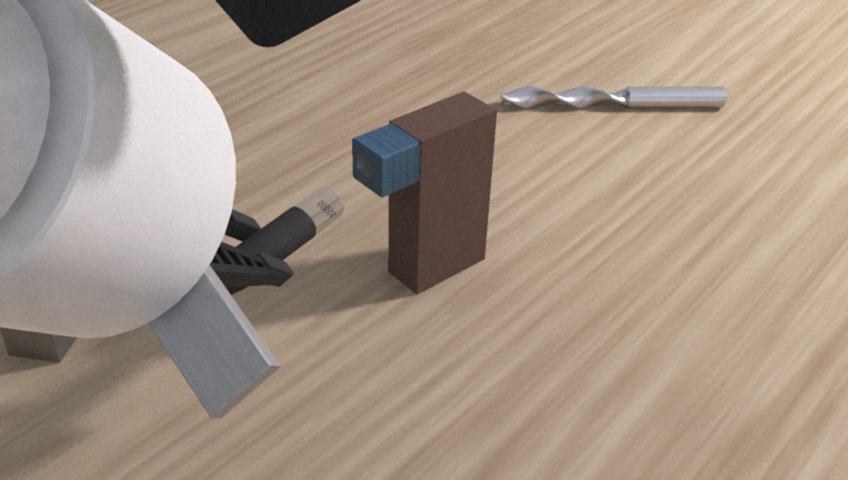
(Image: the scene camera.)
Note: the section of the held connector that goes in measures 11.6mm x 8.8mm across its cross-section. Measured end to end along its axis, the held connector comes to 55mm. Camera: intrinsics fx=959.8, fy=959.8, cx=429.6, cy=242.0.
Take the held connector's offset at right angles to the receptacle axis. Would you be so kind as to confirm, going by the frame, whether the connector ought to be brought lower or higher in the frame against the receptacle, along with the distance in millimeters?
Higher, 6.0 mm
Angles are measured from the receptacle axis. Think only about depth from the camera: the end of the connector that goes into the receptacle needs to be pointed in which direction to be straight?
Toward the camera
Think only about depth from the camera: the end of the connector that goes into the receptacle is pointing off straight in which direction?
Away from the camera
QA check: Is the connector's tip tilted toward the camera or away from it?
The tip is tilted 4° away from the camera.
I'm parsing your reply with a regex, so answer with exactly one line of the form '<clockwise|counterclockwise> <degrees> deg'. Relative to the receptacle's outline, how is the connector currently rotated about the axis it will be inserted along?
clockwise 22 deg
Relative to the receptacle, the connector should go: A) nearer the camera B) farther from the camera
A
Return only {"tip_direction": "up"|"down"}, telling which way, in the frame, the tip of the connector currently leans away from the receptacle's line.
{"tip_direction": "up"}
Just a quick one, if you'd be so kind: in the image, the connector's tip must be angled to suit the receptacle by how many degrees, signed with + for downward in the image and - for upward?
+11°
